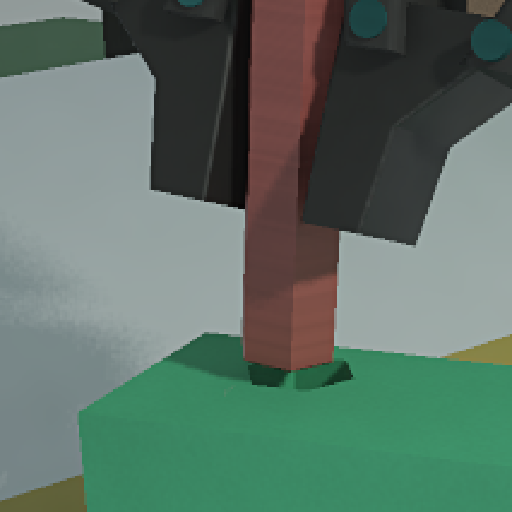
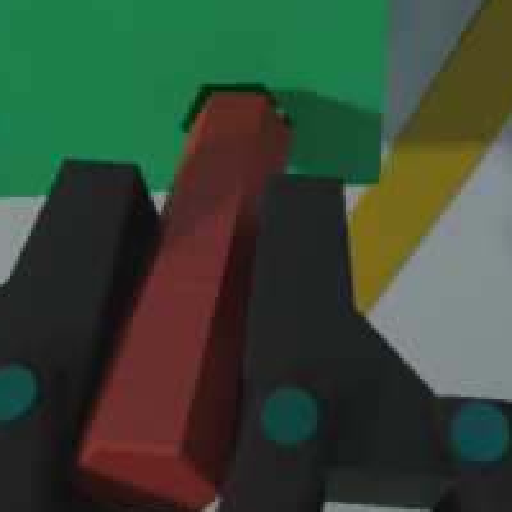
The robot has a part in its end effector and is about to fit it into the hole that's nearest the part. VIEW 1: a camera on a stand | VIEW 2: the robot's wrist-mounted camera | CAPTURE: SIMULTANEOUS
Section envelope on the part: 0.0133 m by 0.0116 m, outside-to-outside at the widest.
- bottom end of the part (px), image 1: (286, 353)
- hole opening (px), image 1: (300, 372)
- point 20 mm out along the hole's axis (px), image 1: (294, 224)
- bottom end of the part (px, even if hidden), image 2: (242, 128)
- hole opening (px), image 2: (237, 124)
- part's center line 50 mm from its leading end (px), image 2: (145, 487)
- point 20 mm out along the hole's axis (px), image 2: (227, 231)
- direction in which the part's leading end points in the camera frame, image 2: [0.08, -0.64, 0.77]
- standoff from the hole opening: 3 mm
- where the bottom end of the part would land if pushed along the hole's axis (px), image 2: (243, 114)
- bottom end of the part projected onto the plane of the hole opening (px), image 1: (287, 375)
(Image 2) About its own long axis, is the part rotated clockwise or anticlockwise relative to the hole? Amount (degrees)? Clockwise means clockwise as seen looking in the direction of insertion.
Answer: clockwise, 3°
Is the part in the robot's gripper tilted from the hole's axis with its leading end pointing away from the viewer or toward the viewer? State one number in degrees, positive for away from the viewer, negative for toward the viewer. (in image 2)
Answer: 2
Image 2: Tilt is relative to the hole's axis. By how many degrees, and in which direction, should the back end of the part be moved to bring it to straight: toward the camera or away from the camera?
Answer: 2°, away from the camera
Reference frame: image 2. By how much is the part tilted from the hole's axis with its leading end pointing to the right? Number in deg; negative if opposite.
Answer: 6
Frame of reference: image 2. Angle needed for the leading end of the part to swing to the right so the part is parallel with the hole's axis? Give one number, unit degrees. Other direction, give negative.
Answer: -6
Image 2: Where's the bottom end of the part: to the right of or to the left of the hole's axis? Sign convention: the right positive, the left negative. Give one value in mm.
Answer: 1
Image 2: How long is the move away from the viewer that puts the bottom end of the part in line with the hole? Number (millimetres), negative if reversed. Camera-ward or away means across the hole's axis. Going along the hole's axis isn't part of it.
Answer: 2
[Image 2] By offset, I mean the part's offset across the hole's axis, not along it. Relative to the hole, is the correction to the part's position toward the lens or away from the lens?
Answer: Away from the lens
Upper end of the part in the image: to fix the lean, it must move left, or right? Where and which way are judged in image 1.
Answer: left
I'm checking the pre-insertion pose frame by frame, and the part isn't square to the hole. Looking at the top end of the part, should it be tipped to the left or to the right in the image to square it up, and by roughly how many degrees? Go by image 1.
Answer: To the left, about 4°
